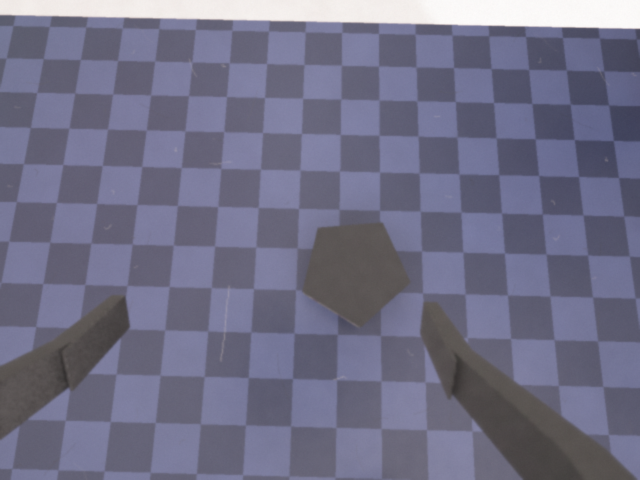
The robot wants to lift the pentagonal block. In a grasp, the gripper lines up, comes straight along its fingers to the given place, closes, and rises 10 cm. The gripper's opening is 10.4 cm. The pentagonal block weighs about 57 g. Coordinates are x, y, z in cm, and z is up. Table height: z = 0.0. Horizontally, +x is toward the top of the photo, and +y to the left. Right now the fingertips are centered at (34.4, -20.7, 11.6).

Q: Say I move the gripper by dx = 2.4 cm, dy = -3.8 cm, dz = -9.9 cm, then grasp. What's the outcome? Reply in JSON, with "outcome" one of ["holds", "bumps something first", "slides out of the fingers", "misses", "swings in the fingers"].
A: {"outcome": "holds"}

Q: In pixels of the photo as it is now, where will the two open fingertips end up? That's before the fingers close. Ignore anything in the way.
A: (271, 275) and (440, 279)

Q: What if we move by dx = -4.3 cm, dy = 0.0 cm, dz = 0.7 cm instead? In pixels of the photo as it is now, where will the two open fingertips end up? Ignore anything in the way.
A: (104, 448) and (433, 456)

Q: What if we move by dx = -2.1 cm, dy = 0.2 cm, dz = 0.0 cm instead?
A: (117, 372) and (419, 379)

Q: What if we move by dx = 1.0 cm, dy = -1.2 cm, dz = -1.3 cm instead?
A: (177, 286) and (441, 292)

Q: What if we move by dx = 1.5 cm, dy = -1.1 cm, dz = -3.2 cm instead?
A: (191, 279) and (427, 284)
